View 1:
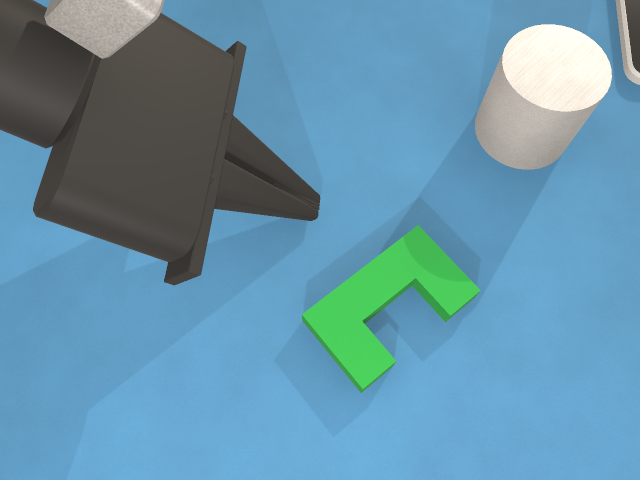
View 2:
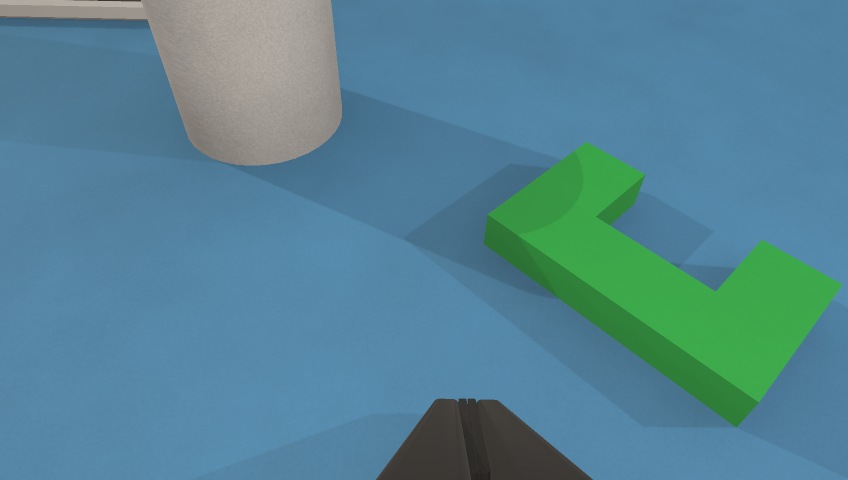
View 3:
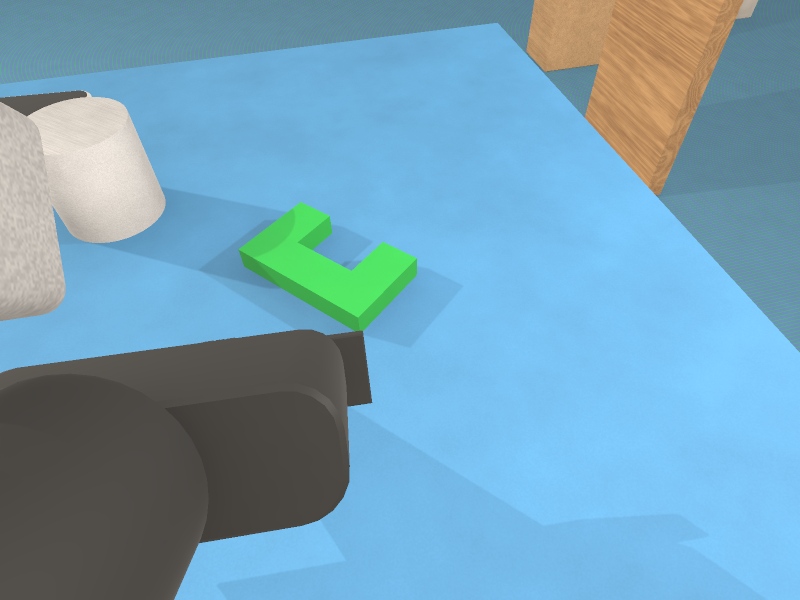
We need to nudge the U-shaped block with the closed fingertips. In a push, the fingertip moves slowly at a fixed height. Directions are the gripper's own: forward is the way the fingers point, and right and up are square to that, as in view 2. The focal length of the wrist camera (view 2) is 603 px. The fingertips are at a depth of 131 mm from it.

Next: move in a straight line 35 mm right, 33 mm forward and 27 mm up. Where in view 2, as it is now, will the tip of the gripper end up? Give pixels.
(594, 263)

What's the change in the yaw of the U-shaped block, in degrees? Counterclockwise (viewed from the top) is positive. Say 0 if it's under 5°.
-14
